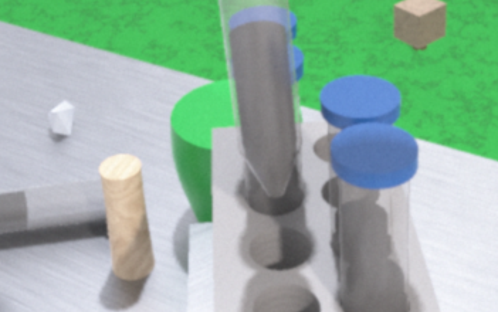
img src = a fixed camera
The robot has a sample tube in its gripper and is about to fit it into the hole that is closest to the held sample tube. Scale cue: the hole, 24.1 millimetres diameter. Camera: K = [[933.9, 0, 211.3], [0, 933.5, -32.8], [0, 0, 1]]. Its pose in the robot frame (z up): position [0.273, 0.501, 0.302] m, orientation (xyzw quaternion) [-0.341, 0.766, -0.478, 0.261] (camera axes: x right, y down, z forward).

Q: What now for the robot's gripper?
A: Swing the sample tube's top 3 degrees to the right and 4 degrees toward the viewer, pivoting on its leading end. Shift the sample tube 0.5 mm to the right and 0.6 mm away from the viewer. Then guide it straight in.
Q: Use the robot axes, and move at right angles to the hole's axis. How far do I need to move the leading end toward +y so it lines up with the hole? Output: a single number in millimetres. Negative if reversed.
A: -0.8
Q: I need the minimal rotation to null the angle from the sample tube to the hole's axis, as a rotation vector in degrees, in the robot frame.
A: [0, -5, 0]
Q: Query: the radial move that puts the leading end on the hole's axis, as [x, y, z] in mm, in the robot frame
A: [0.1, -0.8, 0.0]
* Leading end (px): (275, 193)
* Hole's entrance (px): (280, 248)
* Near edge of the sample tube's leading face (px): (276, 197)
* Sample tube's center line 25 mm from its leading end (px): (268, 134)
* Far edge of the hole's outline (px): (279, 227)
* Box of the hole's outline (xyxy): [249, 227, 311, 270]
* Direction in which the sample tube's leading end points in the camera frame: [0.12, 0.93, 0.35]
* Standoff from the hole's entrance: 26.5 mm
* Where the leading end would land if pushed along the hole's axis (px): (279, 249)
